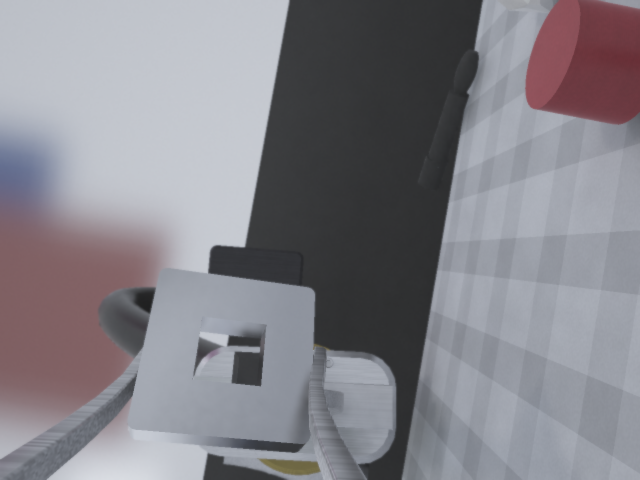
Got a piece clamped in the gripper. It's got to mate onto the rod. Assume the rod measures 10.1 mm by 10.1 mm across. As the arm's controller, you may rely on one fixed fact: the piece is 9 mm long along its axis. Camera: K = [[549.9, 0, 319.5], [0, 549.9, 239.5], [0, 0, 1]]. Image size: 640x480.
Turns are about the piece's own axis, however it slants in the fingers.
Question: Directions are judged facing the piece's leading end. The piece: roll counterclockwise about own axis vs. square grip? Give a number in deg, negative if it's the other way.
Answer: -2
